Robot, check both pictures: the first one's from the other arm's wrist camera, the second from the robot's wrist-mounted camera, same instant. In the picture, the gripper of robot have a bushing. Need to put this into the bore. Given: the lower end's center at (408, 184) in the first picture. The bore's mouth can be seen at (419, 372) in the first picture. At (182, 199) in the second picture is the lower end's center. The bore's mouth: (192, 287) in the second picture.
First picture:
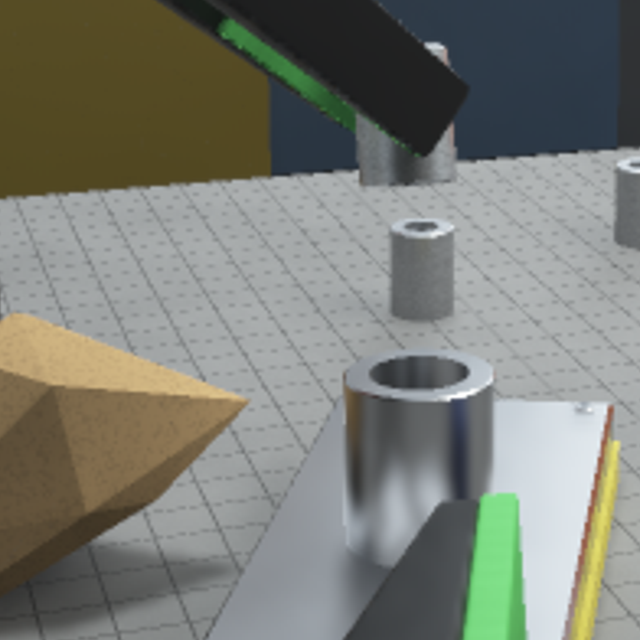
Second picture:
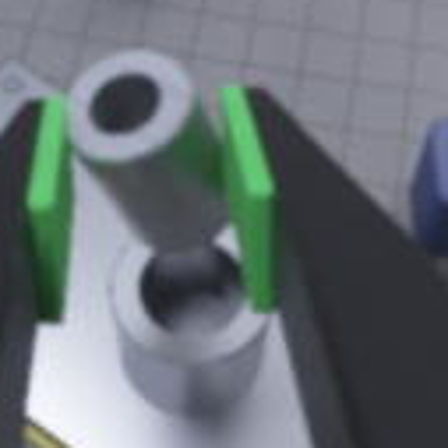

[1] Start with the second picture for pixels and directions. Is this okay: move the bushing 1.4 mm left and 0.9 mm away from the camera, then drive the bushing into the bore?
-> No. That move goes the wrong way. Tilt the bushing's top 17° right and 4° towards the camera, pivoting on its lower end. Shift the bushing 1.4 mm right and 0.9 mm away from the camera. Then guide it straight in.
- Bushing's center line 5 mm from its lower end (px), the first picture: (406, 153)
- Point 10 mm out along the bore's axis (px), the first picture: (418, 315)
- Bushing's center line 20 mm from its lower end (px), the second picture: (130, 113)
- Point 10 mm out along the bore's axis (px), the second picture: (192, 261)
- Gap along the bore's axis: 32.1 mm
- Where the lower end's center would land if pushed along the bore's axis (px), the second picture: (183, 292)
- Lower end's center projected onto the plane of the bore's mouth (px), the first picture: (410, 371)
